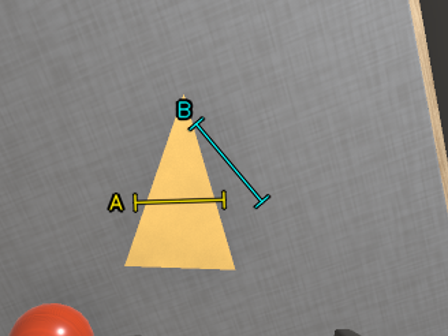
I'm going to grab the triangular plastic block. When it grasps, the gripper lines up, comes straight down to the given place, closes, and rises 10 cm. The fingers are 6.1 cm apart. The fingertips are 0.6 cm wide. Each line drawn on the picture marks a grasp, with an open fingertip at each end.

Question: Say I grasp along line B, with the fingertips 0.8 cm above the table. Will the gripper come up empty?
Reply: Yes
